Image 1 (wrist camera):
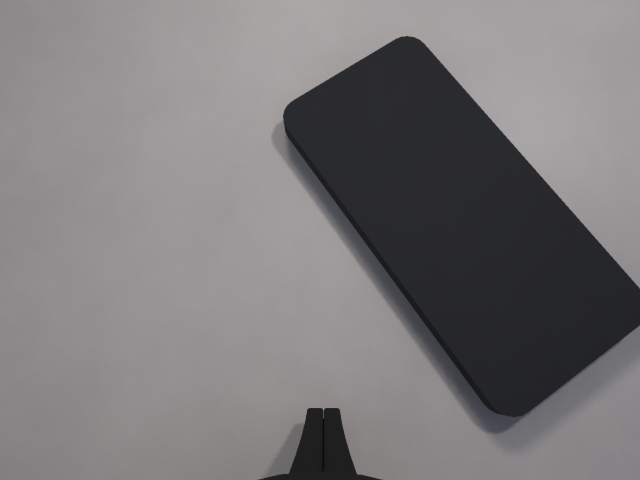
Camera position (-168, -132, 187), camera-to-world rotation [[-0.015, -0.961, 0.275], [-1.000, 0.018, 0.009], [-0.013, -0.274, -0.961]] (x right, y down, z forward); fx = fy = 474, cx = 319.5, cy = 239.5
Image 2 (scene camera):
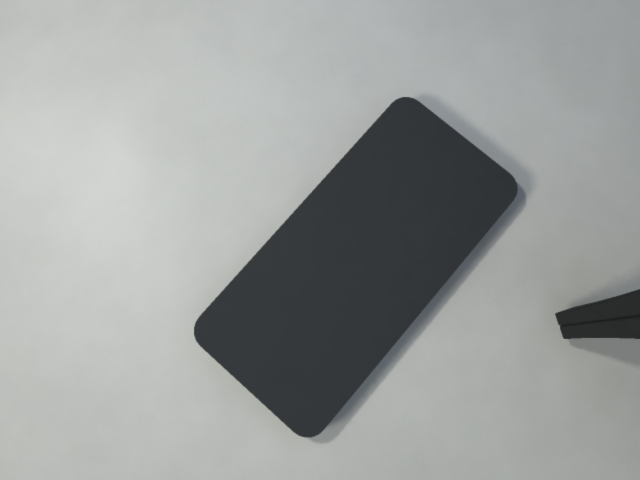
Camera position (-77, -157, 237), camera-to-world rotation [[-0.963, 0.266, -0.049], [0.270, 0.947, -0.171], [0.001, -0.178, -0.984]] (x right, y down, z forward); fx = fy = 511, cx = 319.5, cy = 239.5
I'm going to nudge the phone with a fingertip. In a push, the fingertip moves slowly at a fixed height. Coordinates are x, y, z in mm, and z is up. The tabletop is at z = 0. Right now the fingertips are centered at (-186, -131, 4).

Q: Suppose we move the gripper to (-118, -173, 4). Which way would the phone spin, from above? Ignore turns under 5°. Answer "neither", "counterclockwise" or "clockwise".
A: neither

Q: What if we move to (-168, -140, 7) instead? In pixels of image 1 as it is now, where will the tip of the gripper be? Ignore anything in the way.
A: (347, 372)

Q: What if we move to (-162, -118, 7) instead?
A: (289, 357)

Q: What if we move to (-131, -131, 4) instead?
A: (321, 275)

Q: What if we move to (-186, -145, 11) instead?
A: (363, 426)
